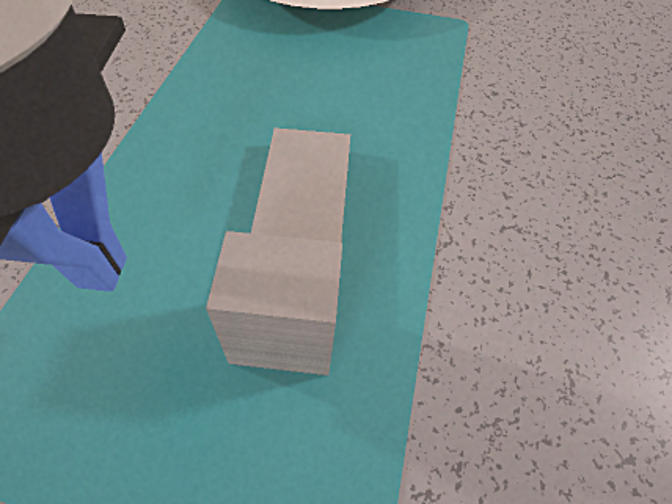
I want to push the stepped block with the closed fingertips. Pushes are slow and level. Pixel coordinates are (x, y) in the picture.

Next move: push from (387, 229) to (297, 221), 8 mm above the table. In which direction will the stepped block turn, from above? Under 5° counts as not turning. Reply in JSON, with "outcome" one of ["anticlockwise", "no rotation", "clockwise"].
{"outcome": "anticlockwise"}
